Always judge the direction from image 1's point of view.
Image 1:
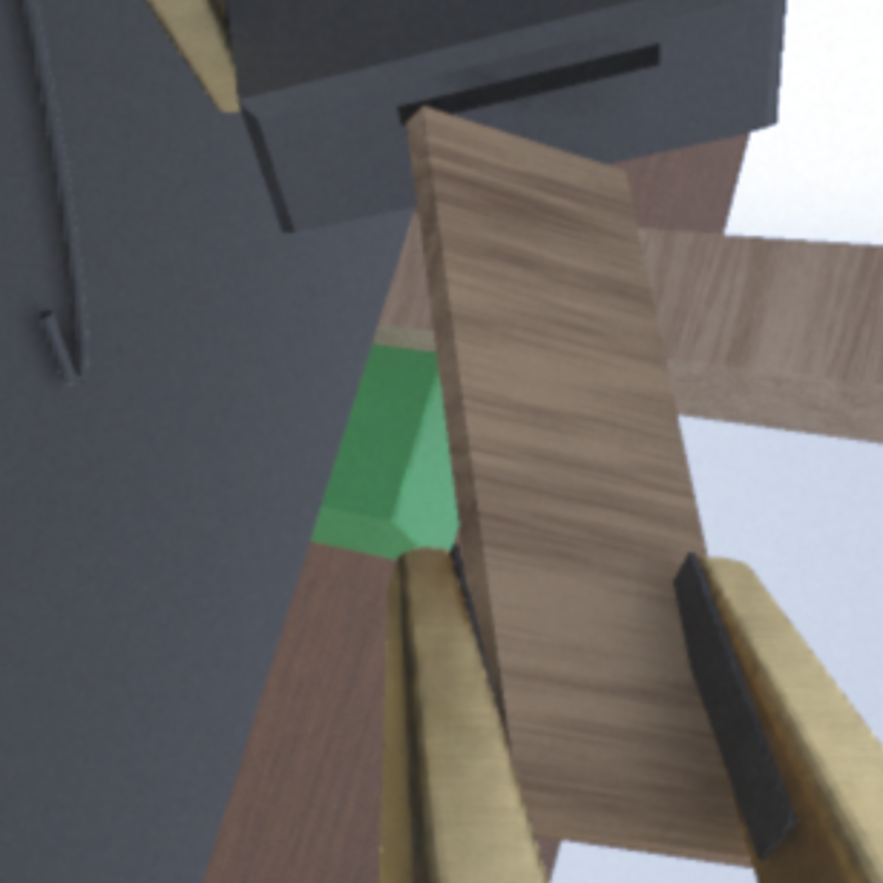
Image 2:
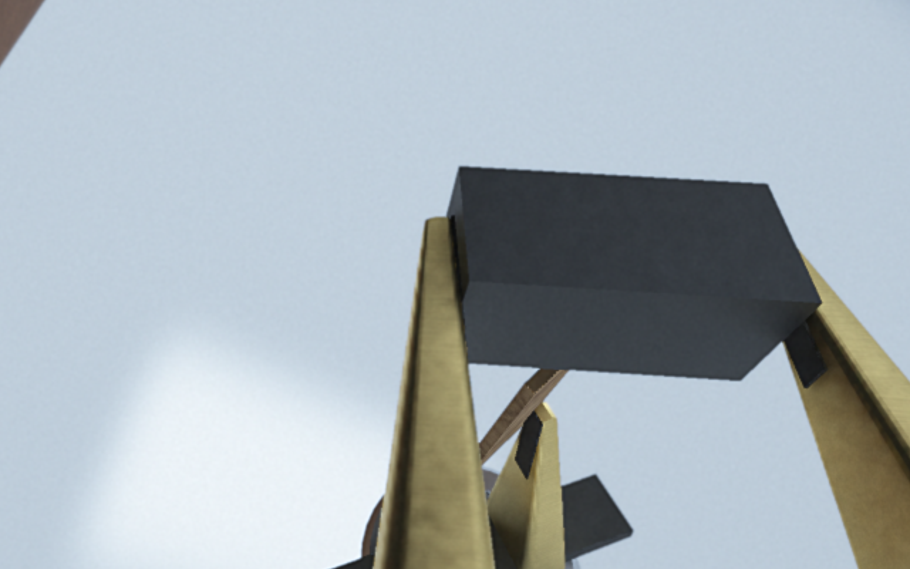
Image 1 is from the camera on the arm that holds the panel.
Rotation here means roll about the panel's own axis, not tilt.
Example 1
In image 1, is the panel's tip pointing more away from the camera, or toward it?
away
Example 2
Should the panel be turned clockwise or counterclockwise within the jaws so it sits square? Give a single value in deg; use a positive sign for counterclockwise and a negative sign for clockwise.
22
